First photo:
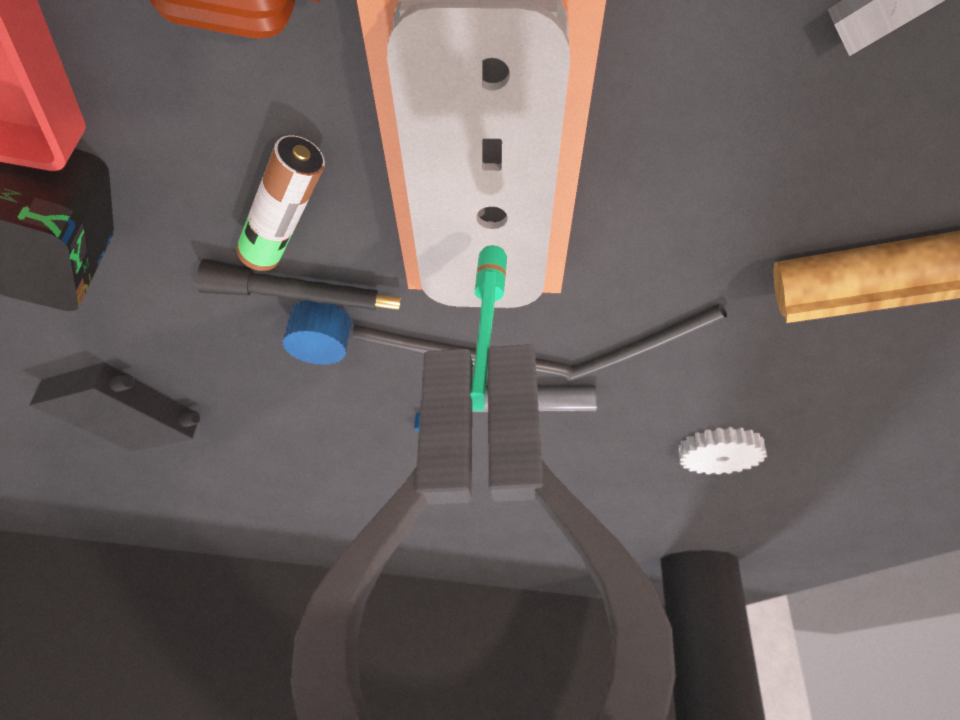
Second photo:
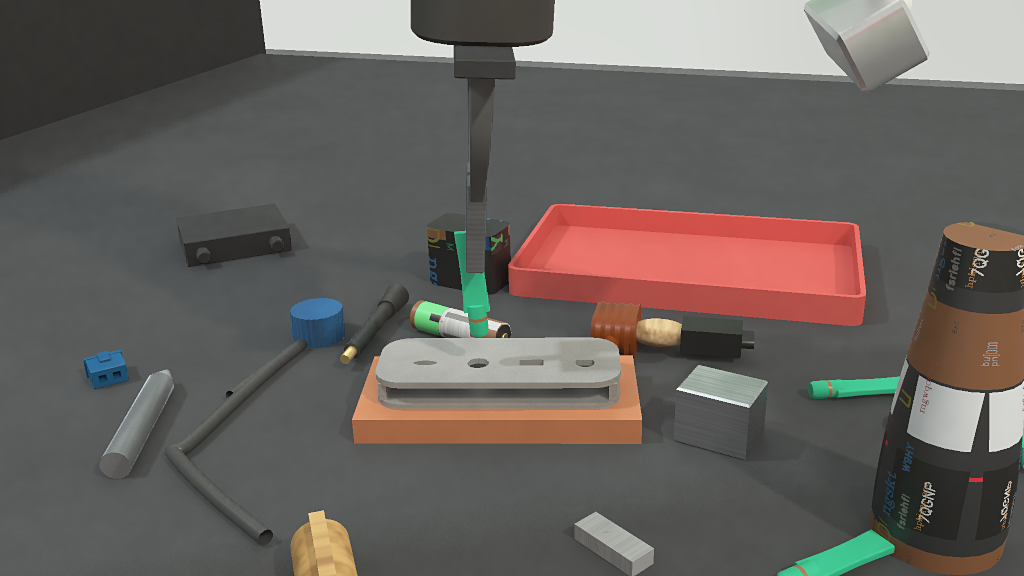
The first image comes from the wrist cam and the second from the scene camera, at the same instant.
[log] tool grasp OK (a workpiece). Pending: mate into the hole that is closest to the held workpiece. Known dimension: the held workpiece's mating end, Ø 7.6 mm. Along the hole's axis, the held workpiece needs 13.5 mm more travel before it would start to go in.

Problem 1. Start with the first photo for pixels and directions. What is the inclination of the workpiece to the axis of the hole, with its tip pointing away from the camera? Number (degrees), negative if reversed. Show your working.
Tip at [493, 252]
30 mm back along its center line: [482, 352]
If it were straight, that would be at [489, 348]
The difference has a component of 5.3 px away from the camera
At about 2.25 px/mm, that's 5.3 / 2.25 = 2.4 mm
Its tail end leans asin(2.4 / 30) = 5° that way, so its tip points toward the camera
Answer: -5
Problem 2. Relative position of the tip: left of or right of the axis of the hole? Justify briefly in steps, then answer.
Tip at [493, 252], hole at [491, 218]
Gap along the axis ≈ 13.5 mm
Pushed straight in, it lands at [495, 215]
Its miss has a component of 3.1 px right
Scale that way ≈ 3.64 px/mm
Offset = 3.1 / 3.64 = 0.9 mm
Answer: right
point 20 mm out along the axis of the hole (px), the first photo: [489, 274]
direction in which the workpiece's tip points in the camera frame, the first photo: [0.09, -0.88, 0.46]
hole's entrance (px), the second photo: [478, 362]
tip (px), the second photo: [479, 333]
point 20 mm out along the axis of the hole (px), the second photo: [476, 318]
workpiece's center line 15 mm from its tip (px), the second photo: [475, 299]
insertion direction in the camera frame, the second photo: [0.03, 0.92, 0.40]
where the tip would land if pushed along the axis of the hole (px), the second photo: [481, 363]
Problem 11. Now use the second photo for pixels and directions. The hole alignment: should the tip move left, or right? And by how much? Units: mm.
1.2 mm left
